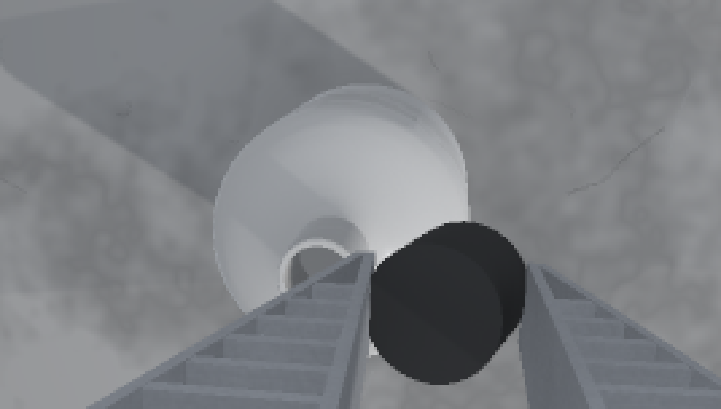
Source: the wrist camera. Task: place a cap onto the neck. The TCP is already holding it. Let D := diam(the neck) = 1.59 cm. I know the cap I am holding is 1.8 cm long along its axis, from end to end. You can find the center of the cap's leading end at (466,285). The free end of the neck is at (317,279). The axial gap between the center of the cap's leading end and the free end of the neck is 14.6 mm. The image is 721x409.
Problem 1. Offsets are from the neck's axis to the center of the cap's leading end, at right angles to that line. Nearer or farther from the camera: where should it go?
farther
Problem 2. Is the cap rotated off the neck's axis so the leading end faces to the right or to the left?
right
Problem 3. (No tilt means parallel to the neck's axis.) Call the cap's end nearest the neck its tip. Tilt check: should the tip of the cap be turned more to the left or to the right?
left
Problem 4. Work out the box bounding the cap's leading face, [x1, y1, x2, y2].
[404, 221, 529, 347]
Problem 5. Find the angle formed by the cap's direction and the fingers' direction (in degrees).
19°
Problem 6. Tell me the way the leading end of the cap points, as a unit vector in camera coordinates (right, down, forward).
[0.33, -0.27, 0.90]
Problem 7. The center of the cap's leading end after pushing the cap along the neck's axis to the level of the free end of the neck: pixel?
(465,261)
